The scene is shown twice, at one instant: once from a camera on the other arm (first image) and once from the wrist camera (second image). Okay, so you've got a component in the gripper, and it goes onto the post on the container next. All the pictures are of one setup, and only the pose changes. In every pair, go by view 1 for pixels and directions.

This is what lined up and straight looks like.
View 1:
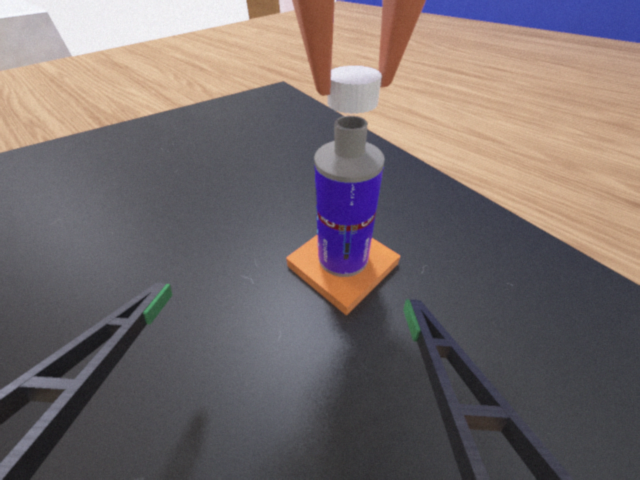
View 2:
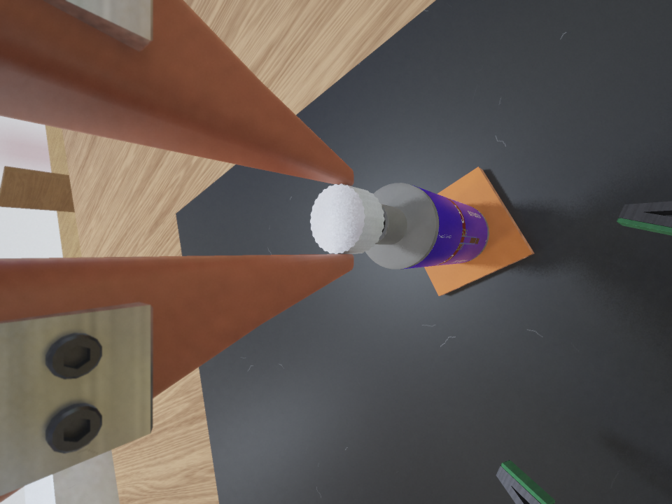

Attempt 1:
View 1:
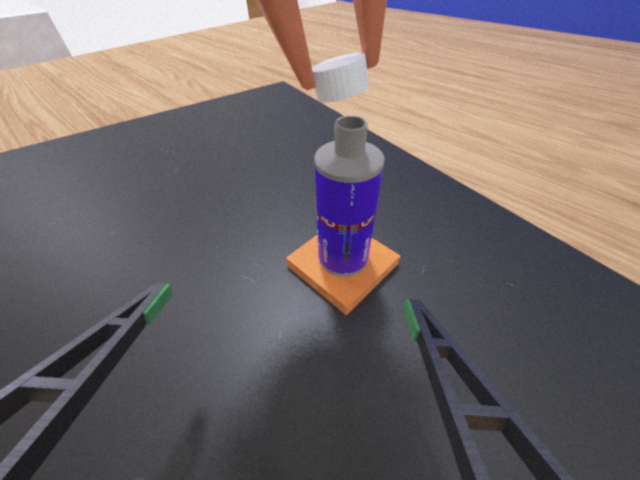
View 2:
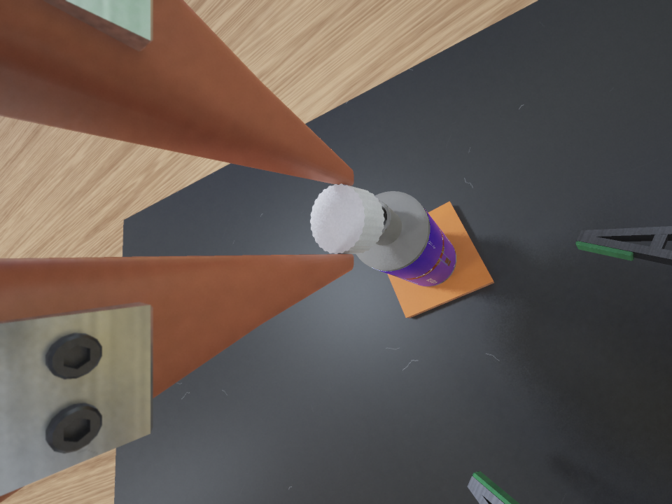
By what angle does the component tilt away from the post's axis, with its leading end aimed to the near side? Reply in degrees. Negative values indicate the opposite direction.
5.4

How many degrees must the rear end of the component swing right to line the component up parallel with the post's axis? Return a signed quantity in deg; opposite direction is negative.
13.7

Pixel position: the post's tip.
(351, 122)

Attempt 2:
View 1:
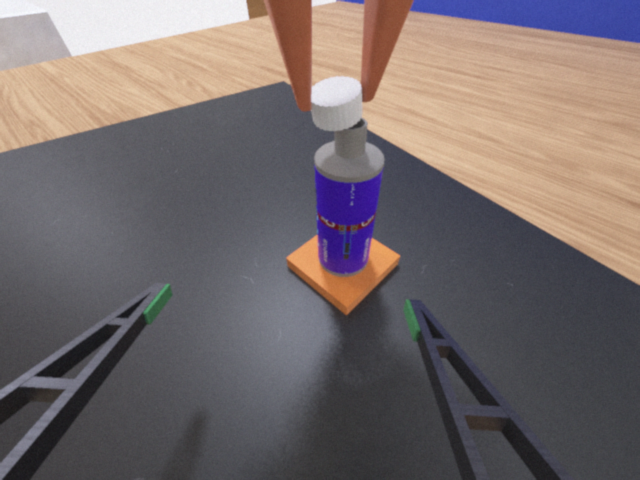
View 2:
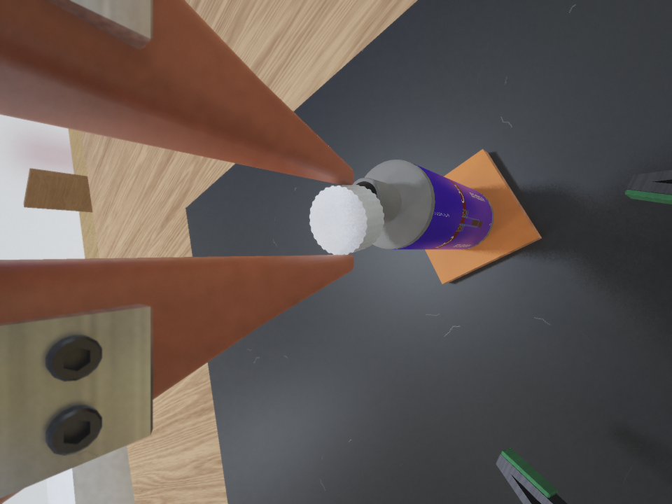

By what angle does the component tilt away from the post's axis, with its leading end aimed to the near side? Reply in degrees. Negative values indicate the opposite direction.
-9.3

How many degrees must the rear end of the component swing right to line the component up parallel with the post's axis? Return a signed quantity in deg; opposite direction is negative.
7.6

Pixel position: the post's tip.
(351, 122)
